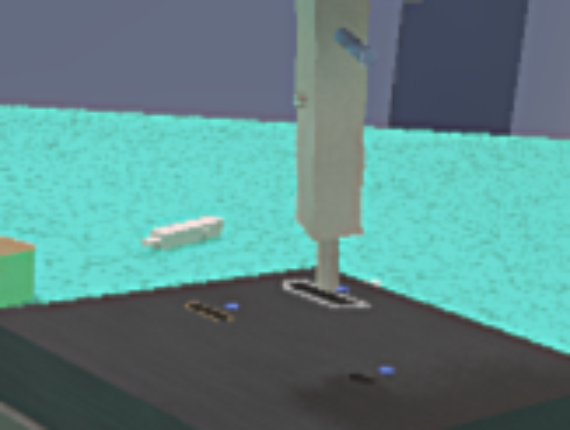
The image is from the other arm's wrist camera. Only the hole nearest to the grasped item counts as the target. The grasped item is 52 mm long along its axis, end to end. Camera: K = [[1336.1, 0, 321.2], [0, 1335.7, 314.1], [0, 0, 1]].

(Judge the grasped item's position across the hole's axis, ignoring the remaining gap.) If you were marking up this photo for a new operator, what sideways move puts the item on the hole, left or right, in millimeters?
Right, 6 mm
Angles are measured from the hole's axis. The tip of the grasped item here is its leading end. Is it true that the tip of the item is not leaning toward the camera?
Yes
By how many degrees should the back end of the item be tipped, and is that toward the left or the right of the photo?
4°, toward the right.
